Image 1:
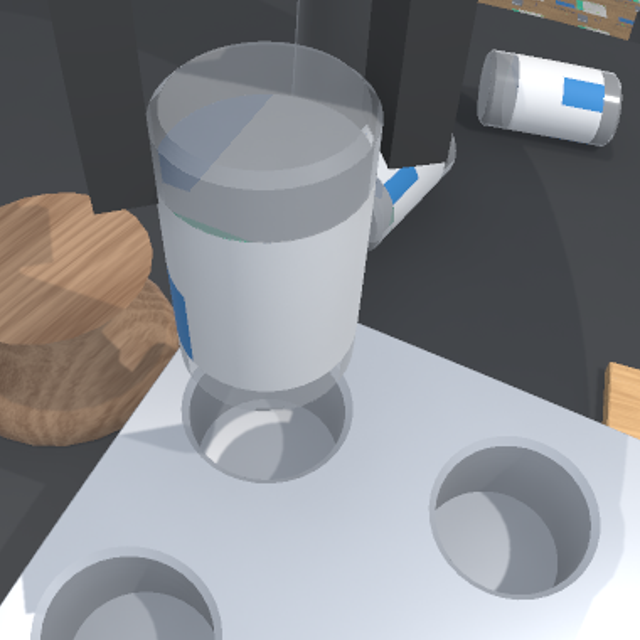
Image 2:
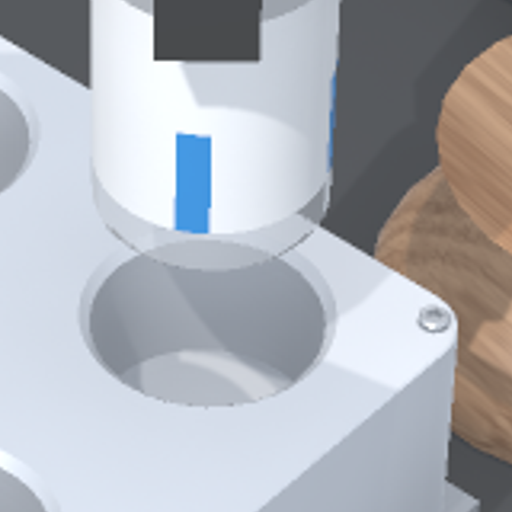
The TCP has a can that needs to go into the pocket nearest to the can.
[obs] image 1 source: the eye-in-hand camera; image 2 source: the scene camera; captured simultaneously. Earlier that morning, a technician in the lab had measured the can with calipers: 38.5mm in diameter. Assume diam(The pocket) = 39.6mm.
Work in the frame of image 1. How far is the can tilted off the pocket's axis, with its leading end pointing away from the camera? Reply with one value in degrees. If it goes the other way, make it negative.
0
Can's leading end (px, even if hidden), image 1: (267, 341)
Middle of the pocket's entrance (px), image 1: (267, 405)
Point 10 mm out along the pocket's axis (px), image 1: (266, 384)
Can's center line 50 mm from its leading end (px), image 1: (265, 175)
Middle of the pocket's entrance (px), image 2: (207, 313)
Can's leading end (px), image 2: (210, 196)
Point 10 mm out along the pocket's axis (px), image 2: (208, 271)
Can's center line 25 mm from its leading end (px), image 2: (212, 82)
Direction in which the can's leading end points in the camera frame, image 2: [0.07, 0.72, 0.69]
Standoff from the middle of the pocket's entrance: 27.5 mm
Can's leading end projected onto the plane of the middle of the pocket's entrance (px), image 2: (207, 314)
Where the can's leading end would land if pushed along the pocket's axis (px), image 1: (267, 405)
